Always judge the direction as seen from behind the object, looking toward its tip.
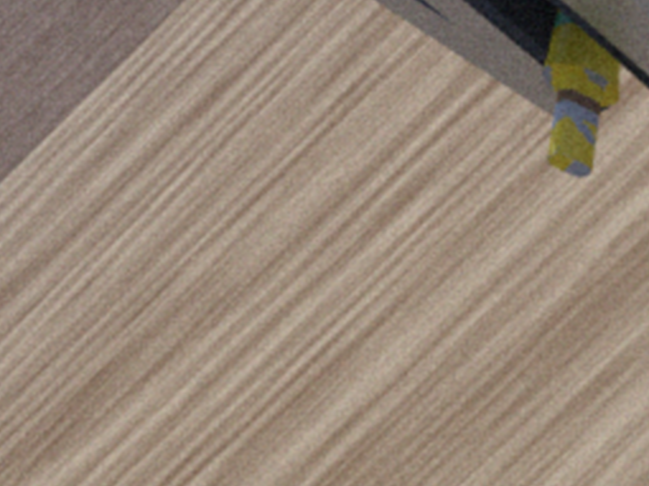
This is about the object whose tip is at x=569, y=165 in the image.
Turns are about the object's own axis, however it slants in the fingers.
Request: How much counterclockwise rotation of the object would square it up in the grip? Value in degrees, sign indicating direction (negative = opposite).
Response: +19
